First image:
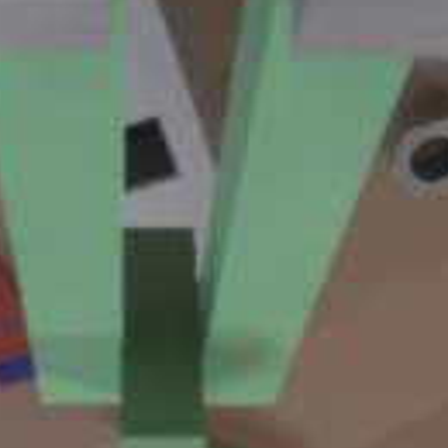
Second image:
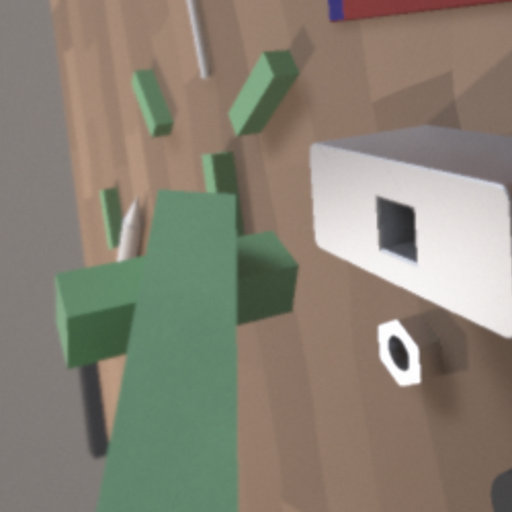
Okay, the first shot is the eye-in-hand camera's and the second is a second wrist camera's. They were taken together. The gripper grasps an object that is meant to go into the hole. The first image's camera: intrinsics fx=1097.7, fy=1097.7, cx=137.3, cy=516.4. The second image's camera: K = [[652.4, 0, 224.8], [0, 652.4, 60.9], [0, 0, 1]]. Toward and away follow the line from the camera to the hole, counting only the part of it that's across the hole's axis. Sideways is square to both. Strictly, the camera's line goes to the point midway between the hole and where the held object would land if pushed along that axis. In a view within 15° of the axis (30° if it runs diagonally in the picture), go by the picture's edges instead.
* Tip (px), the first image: [157, 256]
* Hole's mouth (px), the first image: [136, 156]
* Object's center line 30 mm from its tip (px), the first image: [160, 397]
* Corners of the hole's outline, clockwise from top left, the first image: [93, 138], [157, 118], [178, 174], [117, 193]
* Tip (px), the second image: [282, 270]
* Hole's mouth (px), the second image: [396, 230]
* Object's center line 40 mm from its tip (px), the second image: [74, 317]
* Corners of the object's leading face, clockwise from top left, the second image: [272, 230], [299, 265], [292, 311], [267, 274]
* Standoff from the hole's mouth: 27 mm
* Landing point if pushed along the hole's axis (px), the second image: [392, 242]
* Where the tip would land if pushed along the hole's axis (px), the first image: [156, 159]
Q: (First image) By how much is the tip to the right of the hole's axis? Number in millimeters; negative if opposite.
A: 3
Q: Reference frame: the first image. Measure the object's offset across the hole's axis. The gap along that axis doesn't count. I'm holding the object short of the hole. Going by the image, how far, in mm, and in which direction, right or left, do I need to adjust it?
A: 3 mm, left
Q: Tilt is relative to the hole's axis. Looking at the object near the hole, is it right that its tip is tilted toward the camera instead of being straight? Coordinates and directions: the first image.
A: Yes
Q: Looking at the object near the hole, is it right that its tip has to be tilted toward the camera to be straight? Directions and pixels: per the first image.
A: No
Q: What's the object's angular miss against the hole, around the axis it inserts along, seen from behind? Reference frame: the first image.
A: 21 degrees clockwise
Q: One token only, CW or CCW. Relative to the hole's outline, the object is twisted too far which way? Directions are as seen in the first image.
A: CW
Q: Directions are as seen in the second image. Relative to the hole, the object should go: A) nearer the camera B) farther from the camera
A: A
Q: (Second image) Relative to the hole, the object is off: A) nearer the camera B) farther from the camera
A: B
